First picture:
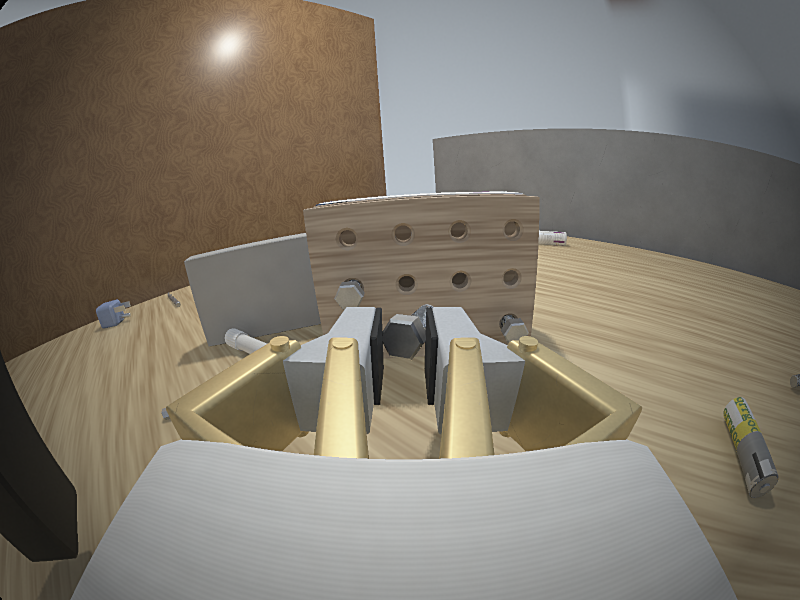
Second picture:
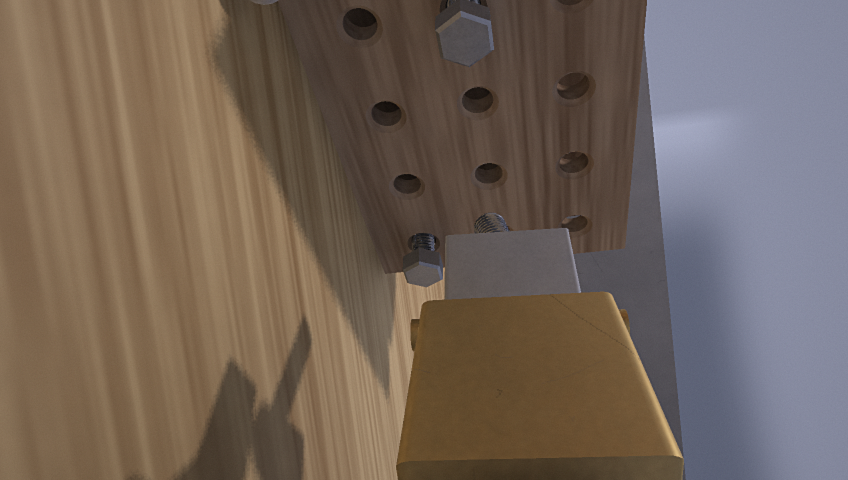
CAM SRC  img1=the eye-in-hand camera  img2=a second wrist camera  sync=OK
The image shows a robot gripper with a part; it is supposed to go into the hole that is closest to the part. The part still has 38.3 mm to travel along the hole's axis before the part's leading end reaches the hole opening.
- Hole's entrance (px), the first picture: [406, 284]
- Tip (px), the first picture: [427, 313]
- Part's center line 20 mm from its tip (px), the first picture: [412, 328]
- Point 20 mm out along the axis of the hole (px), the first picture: [406, 298]
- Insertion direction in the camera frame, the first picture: [0.00, -0.38, 0.93]
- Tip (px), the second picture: [489, 226]
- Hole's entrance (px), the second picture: [477, 103]
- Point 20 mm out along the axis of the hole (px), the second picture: [481, 151]
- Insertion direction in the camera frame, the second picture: [0.02, -0.76, 0.65]
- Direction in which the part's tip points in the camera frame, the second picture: [-0.08, -0.48, 0.87]
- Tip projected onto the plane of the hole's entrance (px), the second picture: [482, 126]
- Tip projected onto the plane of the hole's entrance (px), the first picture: [422, 283]
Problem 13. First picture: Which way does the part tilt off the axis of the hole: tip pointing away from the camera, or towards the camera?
Away
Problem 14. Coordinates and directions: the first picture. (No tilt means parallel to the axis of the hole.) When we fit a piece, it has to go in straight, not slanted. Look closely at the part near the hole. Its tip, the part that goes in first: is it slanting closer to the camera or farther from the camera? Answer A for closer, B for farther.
B
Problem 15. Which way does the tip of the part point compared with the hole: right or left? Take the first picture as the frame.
Right
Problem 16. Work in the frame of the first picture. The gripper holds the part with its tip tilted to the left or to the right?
The tip is tilted to the right.
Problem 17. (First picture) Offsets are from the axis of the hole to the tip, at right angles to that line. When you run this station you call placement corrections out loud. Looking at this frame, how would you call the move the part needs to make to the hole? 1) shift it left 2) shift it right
1
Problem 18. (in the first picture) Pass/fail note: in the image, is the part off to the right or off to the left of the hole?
Off to the right
